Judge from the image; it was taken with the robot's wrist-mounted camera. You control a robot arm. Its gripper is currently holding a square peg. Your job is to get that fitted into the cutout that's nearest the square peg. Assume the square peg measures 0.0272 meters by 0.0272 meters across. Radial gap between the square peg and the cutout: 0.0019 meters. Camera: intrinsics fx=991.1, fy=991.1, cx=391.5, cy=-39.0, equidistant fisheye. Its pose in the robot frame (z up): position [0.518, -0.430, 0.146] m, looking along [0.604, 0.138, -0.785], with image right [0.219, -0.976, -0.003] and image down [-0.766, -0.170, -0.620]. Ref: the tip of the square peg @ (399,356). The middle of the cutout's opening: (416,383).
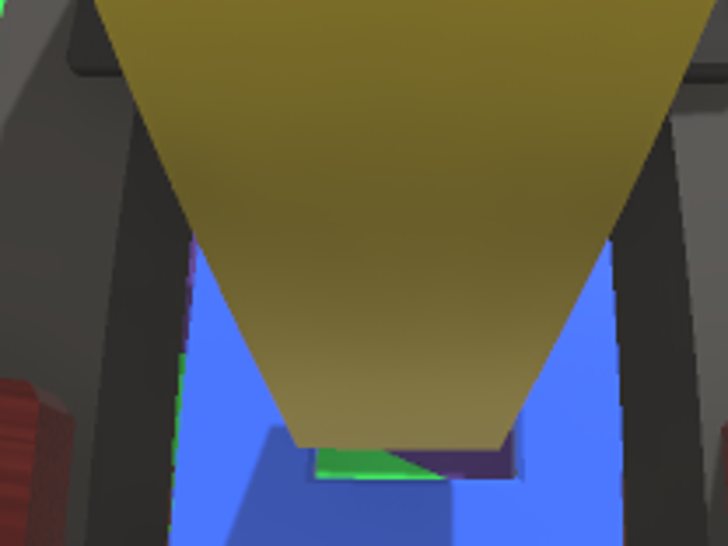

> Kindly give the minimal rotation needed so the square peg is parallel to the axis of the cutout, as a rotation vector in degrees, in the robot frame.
[0, 0, 0]

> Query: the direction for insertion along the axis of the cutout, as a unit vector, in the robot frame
[0.00, 0.00, -1.00]

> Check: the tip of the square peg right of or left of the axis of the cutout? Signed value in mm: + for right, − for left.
-2.7

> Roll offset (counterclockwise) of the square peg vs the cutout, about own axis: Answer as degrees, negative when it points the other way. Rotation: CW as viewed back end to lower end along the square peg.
0

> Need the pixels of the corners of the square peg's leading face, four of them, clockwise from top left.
(307,265), (494,267), (499,449), (297,447)

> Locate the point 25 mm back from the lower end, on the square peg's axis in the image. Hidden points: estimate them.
(400,299)

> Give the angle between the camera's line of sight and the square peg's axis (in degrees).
16

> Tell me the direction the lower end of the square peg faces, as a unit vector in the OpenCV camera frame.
[0.00, 0.62, 0.78]

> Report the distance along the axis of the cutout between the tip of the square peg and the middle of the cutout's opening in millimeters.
Hard to tell from nearly end-on: about 13 to 30 mm. A side view would settle it.

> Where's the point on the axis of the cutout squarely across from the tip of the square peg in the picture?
(418,352)

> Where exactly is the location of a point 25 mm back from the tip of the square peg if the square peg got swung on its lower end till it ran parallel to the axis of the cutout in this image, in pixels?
(400,300)

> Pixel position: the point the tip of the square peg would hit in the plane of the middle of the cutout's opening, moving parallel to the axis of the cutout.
(399,386)
